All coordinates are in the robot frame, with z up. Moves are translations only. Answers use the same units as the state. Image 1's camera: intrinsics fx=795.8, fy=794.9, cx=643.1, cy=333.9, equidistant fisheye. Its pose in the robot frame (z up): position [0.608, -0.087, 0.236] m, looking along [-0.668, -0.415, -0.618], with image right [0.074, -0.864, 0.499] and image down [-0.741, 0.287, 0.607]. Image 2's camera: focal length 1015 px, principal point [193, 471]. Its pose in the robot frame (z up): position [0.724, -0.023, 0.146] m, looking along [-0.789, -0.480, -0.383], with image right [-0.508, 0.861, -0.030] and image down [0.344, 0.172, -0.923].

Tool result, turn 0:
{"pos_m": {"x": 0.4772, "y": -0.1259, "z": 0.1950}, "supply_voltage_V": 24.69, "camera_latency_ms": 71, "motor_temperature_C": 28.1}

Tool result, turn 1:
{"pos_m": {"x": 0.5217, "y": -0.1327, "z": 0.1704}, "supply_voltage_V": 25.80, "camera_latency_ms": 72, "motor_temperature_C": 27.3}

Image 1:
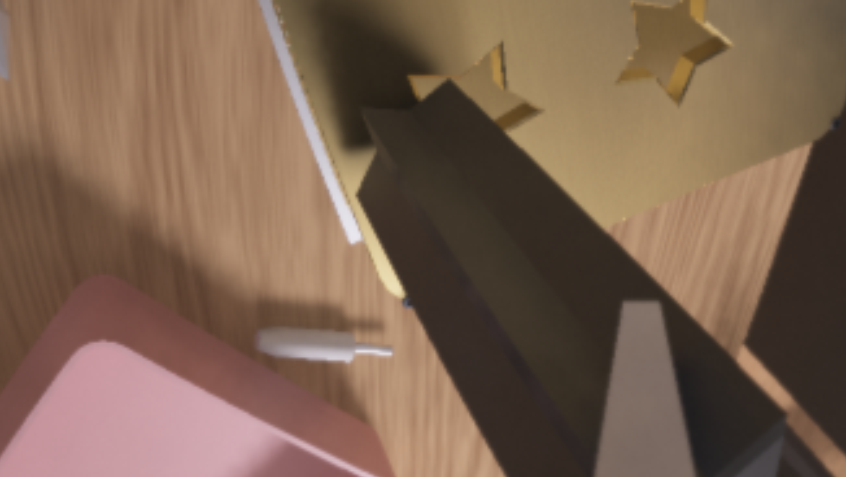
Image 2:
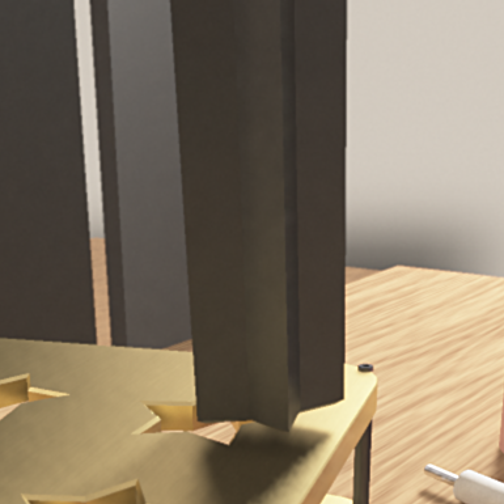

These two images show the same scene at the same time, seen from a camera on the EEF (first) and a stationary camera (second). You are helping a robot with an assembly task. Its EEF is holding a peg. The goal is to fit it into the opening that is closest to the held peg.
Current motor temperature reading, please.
27.3 C
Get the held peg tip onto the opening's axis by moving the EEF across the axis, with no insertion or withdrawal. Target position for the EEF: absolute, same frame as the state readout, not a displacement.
{"x": 0.5250, "y": -0.1482, "z": 0.1704}
